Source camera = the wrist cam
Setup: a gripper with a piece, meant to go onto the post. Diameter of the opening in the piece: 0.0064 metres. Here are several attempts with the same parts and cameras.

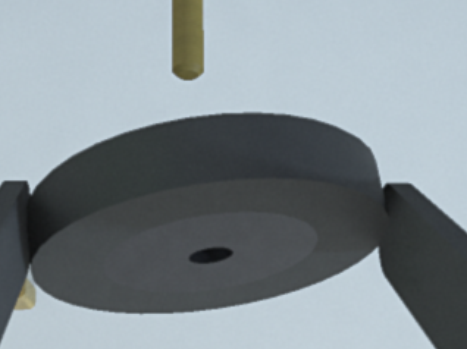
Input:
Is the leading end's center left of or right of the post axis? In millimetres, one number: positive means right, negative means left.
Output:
1.8
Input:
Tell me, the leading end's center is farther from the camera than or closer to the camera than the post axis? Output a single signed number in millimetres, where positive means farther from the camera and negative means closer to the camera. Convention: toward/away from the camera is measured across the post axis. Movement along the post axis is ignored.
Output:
2.1
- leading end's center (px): (201, 194)

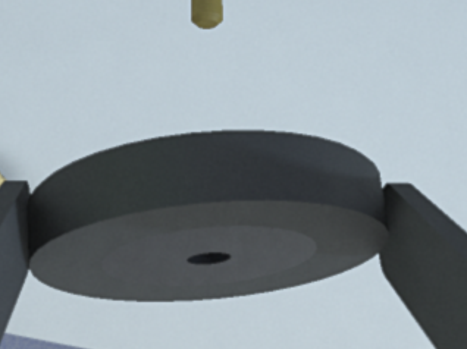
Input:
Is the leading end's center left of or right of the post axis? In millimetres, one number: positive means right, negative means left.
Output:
-0.8
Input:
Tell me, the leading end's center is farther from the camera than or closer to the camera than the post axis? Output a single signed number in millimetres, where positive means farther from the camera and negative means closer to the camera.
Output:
1.6
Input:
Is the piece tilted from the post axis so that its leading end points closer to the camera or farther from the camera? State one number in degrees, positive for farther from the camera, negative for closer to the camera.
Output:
0
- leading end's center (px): (203, 194)

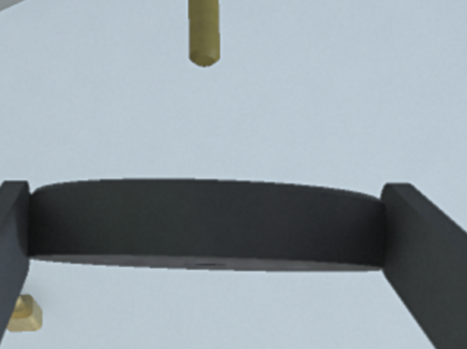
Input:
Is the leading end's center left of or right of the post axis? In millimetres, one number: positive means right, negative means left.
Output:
0.0
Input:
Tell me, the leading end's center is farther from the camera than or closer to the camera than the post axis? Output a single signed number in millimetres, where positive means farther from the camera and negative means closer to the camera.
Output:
-0.2
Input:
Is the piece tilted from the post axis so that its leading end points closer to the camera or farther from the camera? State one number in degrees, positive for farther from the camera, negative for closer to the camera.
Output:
-20
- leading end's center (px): (207, 197)

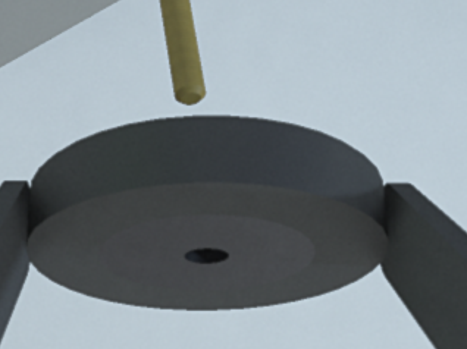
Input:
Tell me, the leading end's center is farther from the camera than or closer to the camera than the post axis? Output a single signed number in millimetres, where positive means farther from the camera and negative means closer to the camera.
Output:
1.4
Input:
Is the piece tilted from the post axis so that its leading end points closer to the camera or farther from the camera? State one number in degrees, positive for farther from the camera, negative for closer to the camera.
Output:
-8
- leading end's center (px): (205, 193)

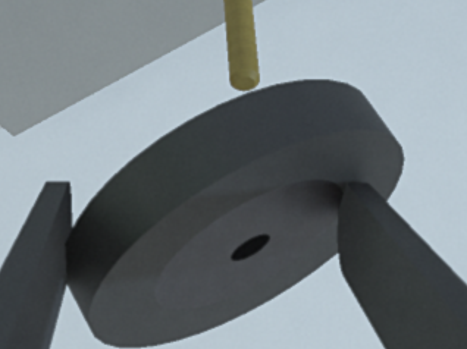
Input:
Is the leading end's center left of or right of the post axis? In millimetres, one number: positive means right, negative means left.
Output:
-5.3
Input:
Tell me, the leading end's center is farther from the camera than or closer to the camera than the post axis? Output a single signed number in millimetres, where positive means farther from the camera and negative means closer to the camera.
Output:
-0.5
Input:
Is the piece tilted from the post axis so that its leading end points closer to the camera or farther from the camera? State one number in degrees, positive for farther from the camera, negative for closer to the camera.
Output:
-15
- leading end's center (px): (218, 194)

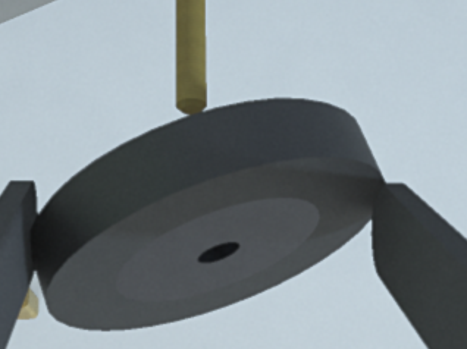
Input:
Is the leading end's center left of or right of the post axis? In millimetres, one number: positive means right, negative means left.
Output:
0.6
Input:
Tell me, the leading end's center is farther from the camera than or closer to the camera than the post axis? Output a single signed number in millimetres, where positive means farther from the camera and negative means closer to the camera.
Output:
-4.6
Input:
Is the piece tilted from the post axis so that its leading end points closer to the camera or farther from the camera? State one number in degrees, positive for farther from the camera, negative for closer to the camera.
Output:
1
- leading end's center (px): (196, 194)

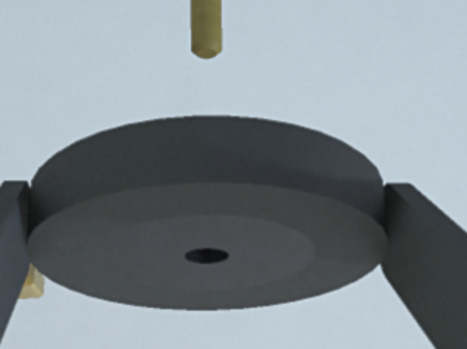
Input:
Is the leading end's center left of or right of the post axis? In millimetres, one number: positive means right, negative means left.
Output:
-0.4
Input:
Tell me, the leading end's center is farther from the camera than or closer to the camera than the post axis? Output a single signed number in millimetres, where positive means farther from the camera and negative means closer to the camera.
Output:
0.3
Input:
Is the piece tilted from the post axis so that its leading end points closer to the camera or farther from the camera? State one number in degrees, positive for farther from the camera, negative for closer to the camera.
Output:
0
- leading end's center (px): (205, 193)
